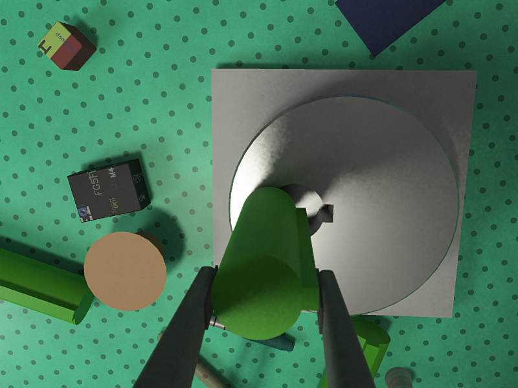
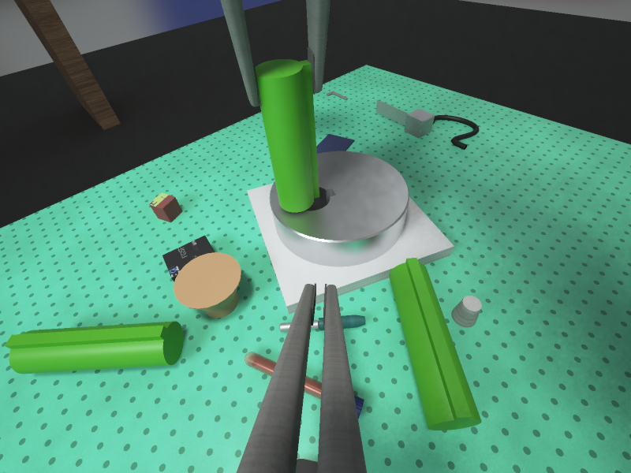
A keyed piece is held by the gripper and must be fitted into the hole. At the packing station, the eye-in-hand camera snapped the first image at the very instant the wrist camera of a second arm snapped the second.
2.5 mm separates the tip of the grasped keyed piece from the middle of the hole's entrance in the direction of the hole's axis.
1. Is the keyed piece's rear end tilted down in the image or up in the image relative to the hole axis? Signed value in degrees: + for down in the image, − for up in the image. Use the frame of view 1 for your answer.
0
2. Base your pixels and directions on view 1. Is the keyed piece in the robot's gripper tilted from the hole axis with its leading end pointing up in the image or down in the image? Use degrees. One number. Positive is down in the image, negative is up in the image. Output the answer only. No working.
0
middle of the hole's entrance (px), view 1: [294, 212]
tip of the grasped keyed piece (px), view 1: [269, 213]
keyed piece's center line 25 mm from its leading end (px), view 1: [267, 226]
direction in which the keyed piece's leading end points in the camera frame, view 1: [0.06, -0.21, 0.98]
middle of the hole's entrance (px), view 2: [311, 198]
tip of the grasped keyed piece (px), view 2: [296, 200]
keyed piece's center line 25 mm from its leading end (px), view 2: [293, 176]
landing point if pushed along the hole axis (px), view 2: [297, 202]
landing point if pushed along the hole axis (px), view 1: [269, 212]
